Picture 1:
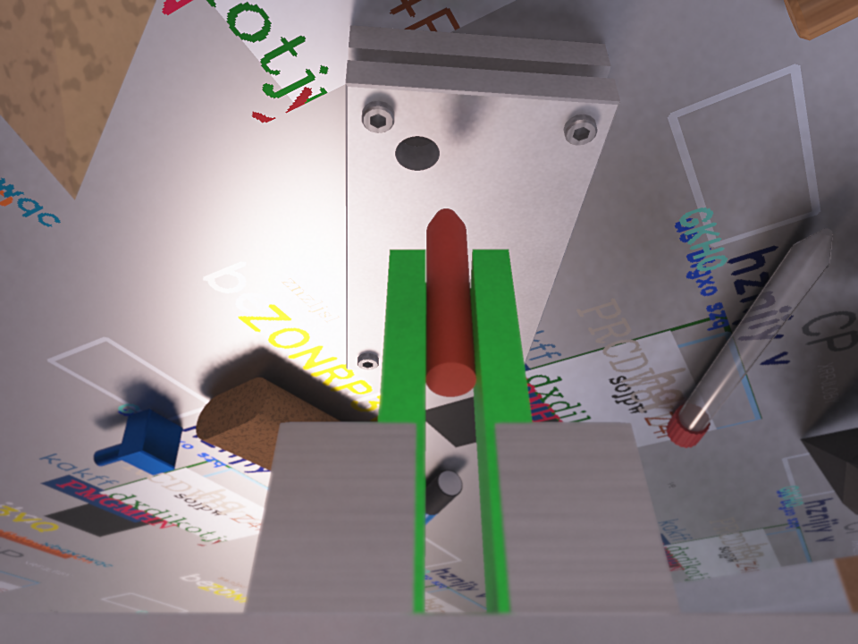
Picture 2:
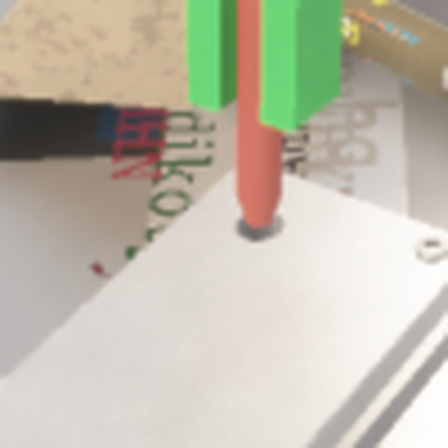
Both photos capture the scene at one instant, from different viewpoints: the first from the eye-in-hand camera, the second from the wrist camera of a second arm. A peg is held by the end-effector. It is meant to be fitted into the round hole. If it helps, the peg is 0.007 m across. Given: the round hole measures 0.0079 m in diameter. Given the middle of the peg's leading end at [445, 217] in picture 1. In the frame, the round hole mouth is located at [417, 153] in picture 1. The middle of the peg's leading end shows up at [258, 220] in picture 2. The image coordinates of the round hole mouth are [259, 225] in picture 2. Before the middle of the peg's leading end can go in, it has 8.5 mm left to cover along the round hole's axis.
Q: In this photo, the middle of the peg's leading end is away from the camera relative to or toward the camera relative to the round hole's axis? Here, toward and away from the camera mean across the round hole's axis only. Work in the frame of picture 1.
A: away
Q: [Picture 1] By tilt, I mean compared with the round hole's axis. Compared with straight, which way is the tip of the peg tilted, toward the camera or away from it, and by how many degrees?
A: Away from the camera, 11.7°
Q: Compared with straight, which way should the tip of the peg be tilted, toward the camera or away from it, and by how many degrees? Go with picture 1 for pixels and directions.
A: Toward the camera, 11.7°
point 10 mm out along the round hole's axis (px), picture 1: [417, 193]
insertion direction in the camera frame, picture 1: [-0.02, -0.81, 0.59]
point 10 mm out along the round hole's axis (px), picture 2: [254, 176]
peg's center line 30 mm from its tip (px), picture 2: [261, 39]
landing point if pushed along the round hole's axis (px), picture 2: [263, 262]
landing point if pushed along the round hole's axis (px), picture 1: [444, 184]
